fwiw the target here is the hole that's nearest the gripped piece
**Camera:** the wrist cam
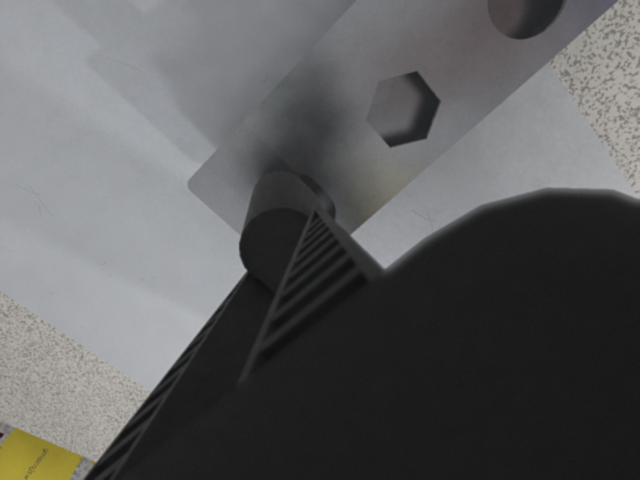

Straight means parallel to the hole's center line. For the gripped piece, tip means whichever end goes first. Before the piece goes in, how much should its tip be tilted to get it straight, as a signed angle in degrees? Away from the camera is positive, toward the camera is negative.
-3°

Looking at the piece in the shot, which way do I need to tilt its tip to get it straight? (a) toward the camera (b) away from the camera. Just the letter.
a

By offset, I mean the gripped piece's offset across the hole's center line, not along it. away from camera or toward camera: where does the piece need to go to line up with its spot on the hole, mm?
away from camera, 2.9 mm

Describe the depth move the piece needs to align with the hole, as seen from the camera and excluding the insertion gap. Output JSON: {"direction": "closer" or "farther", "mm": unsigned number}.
{"direction": "farther", "mm": 2.9}

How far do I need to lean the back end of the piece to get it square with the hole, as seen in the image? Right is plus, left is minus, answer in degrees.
-4°

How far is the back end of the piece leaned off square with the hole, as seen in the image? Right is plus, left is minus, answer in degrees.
4°

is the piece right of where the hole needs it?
no

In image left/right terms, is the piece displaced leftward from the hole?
Yes

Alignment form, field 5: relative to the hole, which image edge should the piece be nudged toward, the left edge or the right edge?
Right edge
